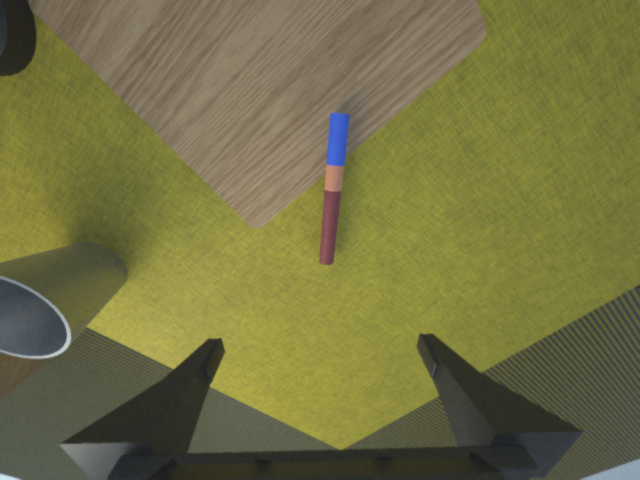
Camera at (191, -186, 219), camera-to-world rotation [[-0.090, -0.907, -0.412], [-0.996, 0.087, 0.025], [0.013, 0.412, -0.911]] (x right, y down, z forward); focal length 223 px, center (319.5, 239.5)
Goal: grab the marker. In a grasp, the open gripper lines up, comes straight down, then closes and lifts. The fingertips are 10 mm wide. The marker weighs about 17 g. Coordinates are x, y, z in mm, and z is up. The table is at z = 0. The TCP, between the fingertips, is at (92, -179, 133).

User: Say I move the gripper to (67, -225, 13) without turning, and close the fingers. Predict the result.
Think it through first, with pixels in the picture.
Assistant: Open fingertips: (315, 263) and (412, 261)
Their height above the table: 13 mm
Way in: clear.
The fingers overlap it by 3 mm from their tips.
They only catch its edge, so the first finger pushes it aside.
Answer: A finger catches its edge, and pushes it aside.

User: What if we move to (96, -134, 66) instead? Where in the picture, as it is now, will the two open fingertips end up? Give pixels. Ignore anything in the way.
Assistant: (198, 275) and (327, 272)

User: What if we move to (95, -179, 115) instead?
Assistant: (233, 315) and (405, 311)
